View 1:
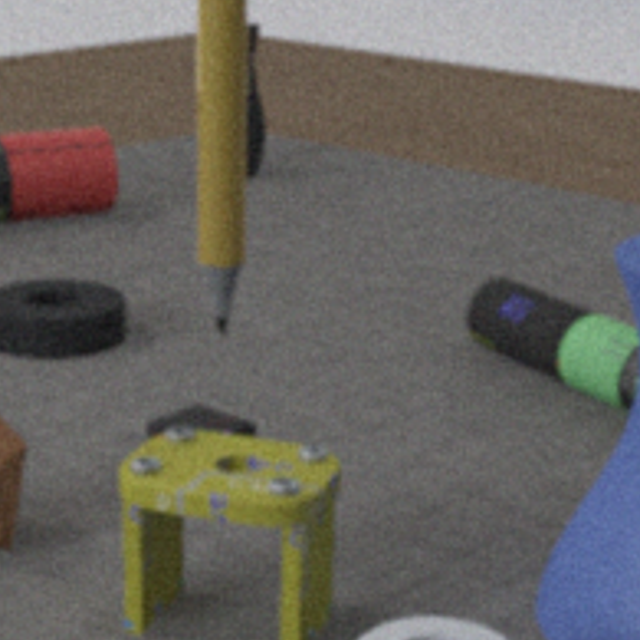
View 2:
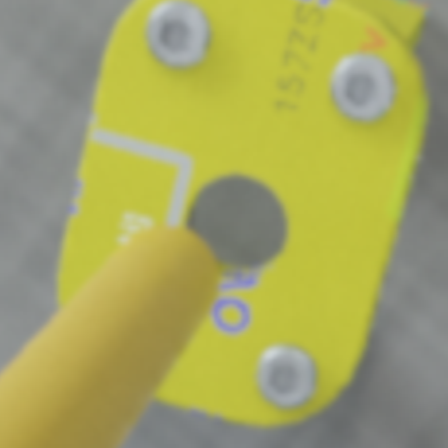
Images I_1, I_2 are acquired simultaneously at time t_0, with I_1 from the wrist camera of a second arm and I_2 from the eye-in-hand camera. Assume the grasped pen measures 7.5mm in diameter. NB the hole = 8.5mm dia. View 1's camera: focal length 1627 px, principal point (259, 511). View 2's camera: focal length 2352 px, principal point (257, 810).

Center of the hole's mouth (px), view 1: (240, 464)
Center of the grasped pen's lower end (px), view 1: (221, 333)
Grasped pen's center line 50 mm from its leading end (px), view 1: (222, 8)
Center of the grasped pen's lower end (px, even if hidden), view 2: (194, 244)
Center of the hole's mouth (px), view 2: (236, 227)
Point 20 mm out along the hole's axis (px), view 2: (196, 280)
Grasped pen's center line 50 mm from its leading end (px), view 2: (41, 435)
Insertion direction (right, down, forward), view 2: [0.14, -0.42, 0.90]
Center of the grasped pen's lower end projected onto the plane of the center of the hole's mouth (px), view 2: (239, 188)
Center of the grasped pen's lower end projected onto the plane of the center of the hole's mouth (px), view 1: (221, 463)
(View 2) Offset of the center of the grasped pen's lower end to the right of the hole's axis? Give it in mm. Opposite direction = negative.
0.3
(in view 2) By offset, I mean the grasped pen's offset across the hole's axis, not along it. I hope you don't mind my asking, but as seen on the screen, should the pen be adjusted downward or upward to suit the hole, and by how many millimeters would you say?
Downward, 3.1 mm
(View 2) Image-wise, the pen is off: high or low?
High
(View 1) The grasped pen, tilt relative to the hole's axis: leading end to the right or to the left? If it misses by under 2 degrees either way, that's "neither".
neither
